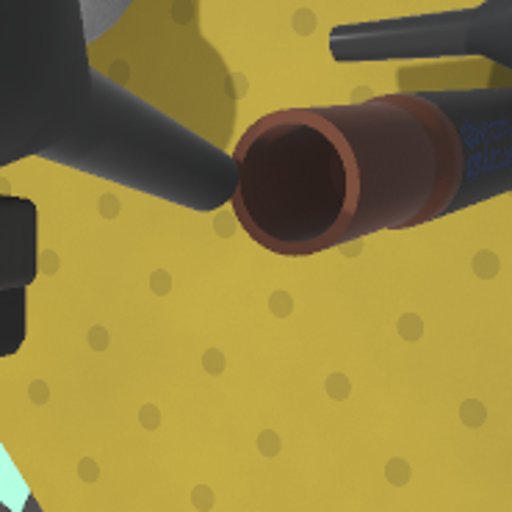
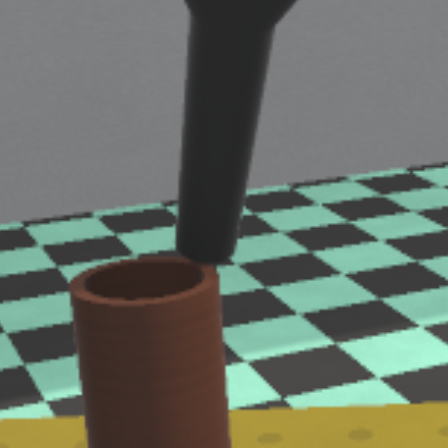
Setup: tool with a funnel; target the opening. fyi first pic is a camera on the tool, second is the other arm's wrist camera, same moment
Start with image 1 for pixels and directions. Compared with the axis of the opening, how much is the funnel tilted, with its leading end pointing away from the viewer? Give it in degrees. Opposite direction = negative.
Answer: +11
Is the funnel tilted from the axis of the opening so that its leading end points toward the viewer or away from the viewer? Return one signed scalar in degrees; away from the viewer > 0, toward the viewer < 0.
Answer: +11
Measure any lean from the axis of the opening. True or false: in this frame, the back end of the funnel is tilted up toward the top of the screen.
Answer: True
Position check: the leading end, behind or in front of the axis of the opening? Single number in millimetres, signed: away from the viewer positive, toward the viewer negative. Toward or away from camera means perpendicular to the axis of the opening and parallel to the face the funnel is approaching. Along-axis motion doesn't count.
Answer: +13
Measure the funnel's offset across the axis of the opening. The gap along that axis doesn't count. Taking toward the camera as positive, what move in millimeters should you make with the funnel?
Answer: 13 mm
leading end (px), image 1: (208, 180)
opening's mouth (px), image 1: (292, 182)
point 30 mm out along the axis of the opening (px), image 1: (161, 209)
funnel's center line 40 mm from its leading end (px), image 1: (43, 100)
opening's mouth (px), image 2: (144, 279)
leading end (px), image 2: (205, 245)
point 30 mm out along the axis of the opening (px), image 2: (125, 83)
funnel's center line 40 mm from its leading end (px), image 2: (233, 16)
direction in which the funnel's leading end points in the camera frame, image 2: [-0.19, 0.75, 0.63]
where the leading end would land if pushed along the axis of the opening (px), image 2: (206, 256)
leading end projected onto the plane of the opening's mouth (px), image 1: (216, 179)
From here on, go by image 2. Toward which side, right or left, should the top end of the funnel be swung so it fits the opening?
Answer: left
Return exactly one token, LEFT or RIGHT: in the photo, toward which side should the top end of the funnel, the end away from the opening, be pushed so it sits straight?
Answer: LEFT
